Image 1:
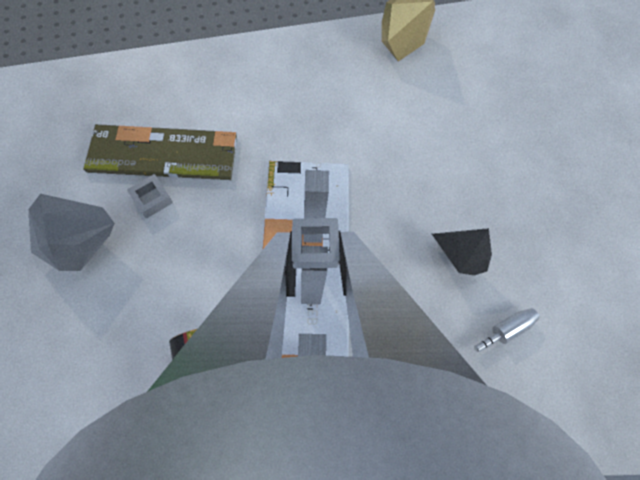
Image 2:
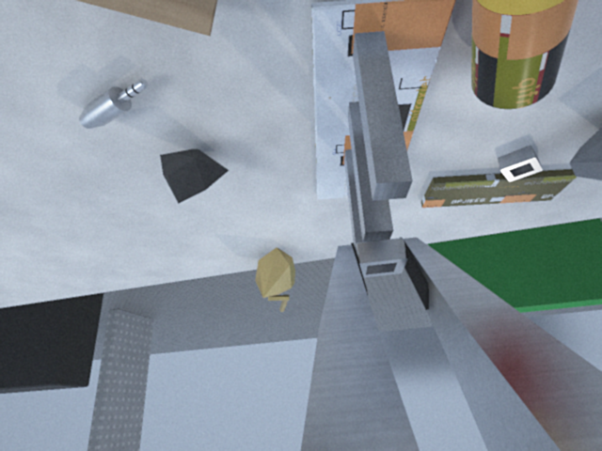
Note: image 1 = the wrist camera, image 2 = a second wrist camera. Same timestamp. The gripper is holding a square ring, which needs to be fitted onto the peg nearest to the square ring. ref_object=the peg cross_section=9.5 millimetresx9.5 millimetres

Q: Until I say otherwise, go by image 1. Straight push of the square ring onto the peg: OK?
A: Not yet. Tilt the square ring's tail end 2° right, pivoting on its leading end. Turn it 2° clockwise, as seen from its tail end. Shift the square ring 3.2 mm closer to the camera. Then slide it straight on.
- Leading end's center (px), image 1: [315, 247]
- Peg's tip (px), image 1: [314, 258]
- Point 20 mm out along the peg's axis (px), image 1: [316, 238]
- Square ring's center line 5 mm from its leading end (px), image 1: [315, 242]
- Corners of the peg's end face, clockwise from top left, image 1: [302, 245], [328, 246], [327, 271], [301, 270]
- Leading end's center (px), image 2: [377, 248]
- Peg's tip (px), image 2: [377, 236]
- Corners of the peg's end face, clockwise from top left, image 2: [365, 232], [393, 230], [389, 241], [362, 242]
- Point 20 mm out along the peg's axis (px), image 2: [385, 293]
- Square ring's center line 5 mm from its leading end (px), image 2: [379, 262]
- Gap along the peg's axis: 3.1 mm
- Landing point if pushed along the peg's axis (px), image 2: [376, 240]
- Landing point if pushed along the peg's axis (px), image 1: [315, 249]
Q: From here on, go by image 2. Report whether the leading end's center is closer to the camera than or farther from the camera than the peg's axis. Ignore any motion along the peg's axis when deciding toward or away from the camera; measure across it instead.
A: Farther
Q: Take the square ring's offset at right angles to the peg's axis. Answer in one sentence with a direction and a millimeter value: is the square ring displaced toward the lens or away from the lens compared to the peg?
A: It is displaced 3.1 mm away from the lens.
